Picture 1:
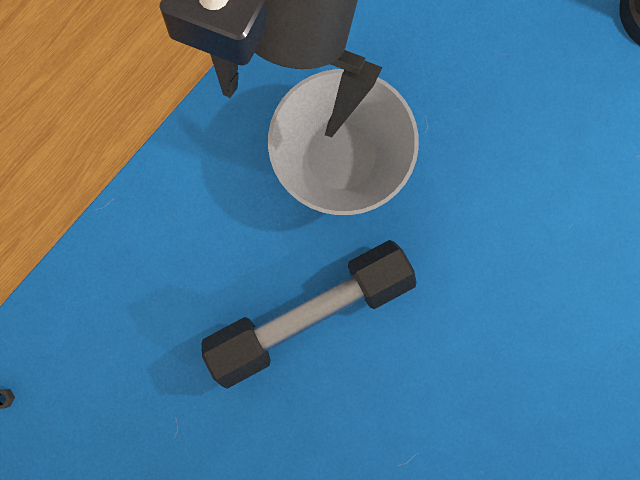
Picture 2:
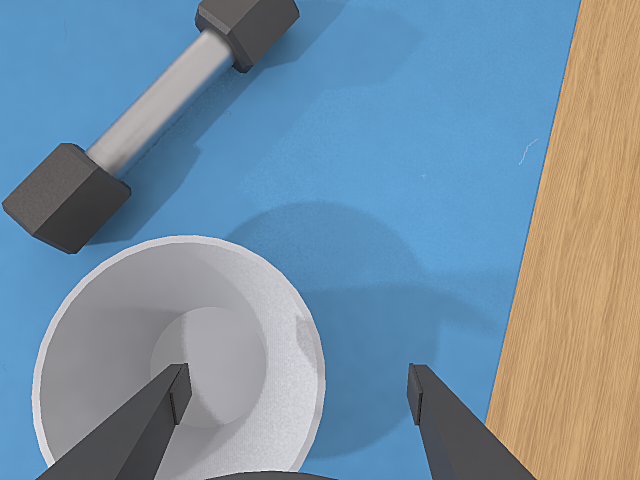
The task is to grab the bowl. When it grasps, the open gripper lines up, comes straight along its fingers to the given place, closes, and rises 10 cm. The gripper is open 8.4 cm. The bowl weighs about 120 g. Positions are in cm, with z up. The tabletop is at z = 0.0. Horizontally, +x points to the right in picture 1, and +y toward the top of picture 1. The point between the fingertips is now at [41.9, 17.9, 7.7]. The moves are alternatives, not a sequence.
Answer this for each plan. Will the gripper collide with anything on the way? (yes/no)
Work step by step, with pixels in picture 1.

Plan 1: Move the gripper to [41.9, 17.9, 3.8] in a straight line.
Path of the gripper's tip: [280, 111] to [283, 127]
Height above the table: 7.7 cm to 3.8 cm
Nothing is in the way.
Answer: no

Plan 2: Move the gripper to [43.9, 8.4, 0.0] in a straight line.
Path of the gripper's tip: [280, 111] to [307, 236]
Height above the table: 7.7 cm to 0.0 cm
After 6.6 cm, a finger hits the bowl at [343, 206].
Answer: yes

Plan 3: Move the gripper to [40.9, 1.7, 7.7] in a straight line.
Path of the gripper's tip: [280, 111] to [265, 309]
Height above the table: 7.7 cm to 7.7 cm
Nothing is in the way.
Answer: no

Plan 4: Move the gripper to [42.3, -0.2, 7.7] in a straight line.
Path of the gripper's tip: [280, 111] to [283, 332]
Height above the table: 7.7 cm to 7.7 cm
Nothing is in the way.
Answer: no
